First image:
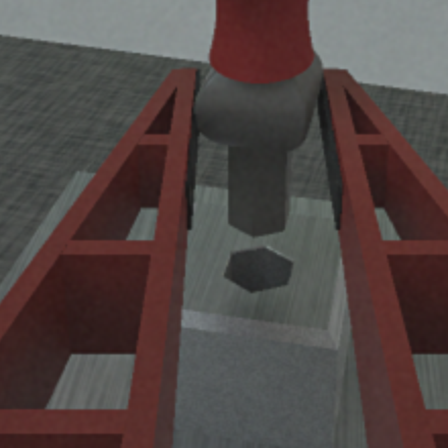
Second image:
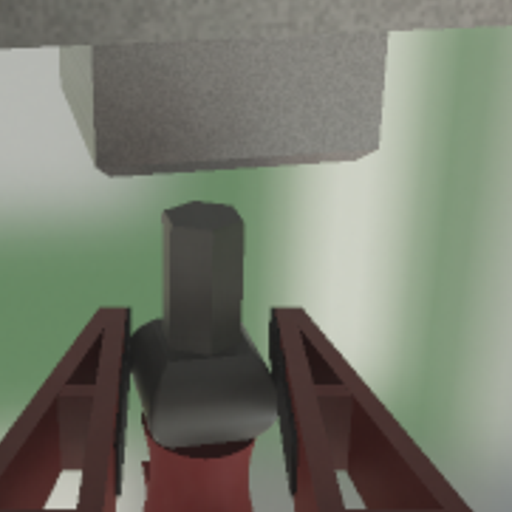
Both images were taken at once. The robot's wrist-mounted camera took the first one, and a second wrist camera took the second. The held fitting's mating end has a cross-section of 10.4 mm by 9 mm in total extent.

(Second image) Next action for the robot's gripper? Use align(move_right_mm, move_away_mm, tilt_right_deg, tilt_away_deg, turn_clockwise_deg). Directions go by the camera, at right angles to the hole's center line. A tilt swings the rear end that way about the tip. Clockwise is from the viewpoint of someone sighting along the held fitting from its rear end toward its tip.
align(-0.1, 0.4, 0, 0, 0)
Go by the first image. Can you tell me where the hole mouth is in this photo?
(258, 268)
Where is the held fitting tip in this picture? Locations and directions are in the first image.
(259, 219)
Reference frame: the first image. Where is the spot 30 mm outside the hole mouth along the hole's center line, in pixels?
(260, 104)
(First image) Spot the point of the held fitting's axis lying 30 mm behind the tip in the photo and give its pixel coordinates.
(261, 45)
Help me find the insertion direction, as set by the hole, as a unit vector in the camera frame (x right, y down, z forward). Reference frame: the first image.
[0.00, 0.91, 0.42]
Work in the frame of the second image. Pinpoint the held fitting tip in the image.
(203, 215)
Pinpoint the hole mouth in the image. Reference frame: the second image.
(203, 135)
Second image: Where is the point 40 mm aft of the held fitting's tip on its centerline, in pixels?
(198, 492)
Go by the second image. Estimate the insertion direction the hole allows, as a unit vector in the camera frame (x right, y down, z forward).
[0.00, -0.90, -0.43]
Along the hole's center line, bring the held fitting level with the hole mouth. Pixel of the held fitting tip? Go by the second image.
(204, 136)
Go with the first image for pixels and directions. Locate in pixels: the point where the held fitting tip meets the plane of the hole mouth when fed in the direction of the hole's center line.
(258, 269)
